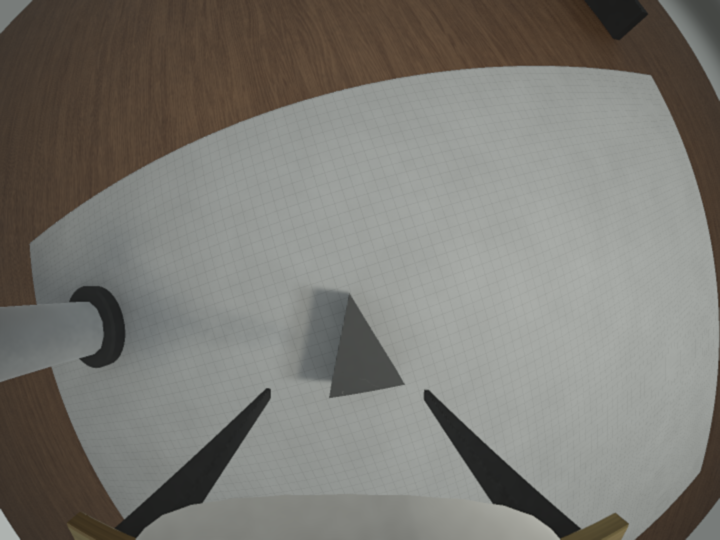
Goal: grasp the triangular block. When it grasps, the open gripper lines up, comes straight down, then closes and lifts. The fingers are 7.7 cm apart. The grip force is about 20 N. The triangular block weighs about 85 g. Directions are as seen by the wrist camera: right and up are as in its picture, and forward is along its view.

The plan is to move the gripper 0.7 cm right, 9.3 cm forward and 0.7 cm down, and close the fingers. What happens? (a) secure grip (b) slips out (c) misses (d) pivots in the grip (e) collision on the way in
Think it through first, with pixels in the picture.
Open fingertips: (311, 356) and (408, 357)
Their height above the table: 2.7 cm
Way in: clear.
The fingers overlap it by 1.4 cm from their tips.
Width at the pads: 4.2 cm
Once gripped, the pads press on it about 20° from head-on.
Weight: about 85 g
Center of mass: (360, 354), 0.2 cm horizontally from the middle of where it's gripped
The pads can hold that.
Answer: a

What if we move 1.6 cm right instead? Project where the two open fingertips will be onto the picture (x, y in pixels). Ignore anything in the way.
(302, 394) and (453, 392)

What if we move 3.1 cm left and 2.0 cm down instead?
(220, 420) and (361, 430)

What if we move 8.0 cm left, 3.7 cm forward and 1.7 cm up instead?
(175, 336) and (282, 344)

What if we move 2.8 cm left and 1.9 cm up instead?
(217, 353) and (368, 360)

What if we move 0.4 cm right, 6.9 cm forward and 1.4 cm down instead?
(303, 375) and (409, 375)

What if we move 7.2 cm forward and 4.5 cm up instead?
(296, 293) and (405, 294)

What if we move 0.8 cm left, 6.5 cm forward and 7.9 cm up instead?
(284, 244) and (395, 246)

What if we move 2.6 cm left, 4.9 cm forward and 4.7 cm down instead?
(259, 424) and (368, 428)
